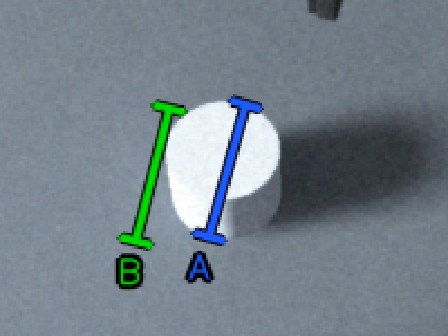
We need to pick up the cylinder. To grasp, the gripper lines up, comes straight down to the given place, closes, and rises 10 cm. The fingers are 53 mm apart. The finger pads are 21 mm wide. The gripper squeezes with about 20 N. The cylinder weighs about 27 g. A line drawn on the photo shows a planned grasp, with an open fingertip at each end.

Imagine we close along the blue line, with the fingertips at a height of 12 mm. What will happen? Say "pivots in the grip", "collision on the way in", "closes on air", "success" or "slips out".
success
